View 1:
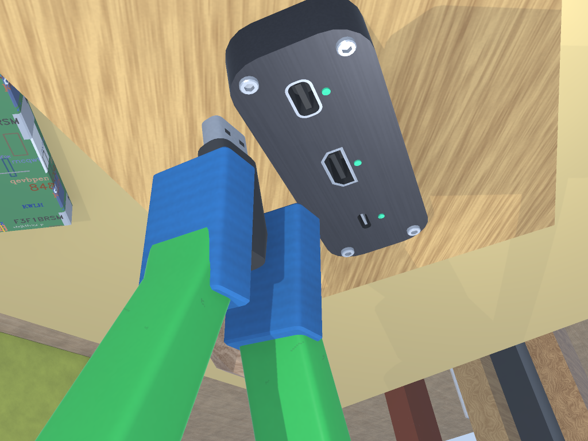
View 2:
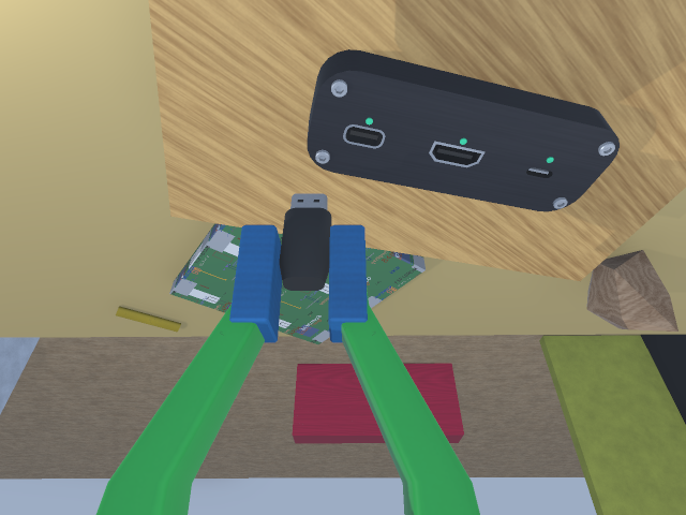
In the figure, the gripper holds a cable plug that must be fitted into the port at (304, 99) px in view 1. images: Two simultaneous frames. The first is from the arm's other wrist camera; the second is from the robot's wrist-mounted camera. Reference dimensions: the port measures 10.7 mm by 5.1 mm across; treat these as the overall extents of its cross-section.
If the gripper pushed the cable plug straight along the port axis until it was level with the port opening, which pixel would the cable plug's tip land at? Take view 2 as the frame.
(311,170)

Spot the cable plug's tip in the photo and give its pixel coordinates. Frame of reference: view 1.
(223,131)

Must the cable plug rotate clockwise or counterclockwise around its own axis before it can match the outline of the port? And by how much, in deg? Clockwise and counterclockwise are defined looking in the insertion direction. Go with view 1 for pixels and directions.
clockwise, 13.4°

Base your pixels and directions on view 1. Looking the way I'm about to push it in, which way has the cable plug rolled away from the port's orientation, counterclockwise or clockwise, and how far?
Counterclockwise, 13.4°.

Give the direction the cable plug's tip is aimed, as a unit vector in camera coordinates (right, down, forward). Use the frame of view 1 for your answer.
[-0.16, -0.81, 0.56]

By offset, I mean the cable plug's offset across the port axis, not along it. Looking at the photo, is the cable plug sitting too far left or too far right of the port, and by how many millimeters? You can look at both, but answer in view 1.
Too far left, 18 mm

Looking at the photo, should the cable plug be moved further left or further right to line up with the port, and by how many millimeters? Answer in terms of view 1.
Further right, 18 mm

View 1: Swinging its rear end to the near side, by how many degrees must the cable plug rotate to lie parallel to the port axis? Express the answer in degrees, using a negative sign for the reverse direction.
0.0

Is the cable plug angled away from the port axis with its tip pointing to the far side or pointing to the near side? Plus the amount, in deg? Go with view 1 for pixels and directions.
0.0°

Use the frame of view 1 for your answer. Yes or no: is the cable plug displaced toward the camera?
Yes

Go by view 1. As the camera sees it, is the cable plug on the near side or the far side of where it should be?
the near side

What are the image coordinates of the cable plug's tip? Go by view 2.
(309,199)

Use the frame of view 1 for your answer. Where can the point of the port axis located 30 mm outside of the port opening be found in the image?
(329,203)

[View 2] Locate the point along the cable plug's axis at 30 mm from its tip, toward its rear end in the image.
(303,282)

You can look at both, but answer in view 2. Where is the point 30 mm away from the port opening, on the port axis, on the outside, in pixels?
(368,208)

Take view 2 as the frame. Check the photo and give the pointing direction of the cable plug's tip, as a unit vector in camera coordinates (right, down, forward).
[0.00, -0.77, 0.64]

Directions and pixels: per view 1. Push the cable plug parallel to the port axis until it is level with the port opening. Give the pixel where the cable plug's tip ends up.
(217,87)

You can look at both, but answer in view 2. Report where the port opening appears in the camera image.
(364,136)

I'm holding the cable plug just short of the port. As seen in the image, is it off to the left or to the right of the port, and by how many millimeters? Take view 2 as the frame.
To the left, 16 mm
